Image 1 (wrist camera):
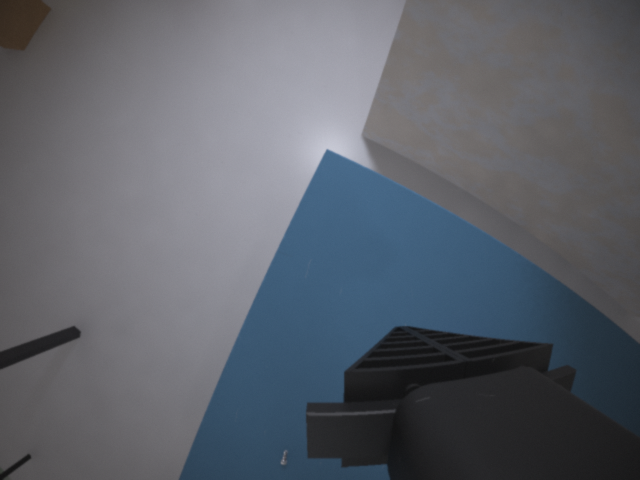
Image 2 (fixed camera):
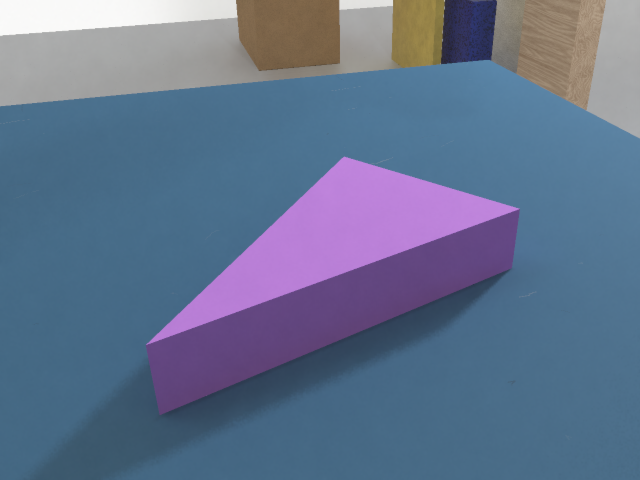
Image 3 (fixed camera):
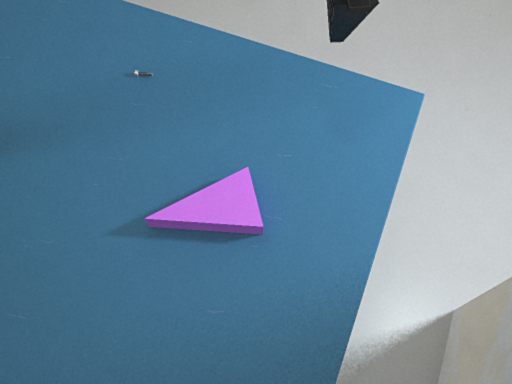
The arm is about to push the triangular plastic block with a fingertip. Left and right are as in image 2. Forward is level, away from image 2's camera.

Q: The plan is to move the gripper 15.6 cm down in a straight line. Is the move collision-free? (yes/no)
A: no
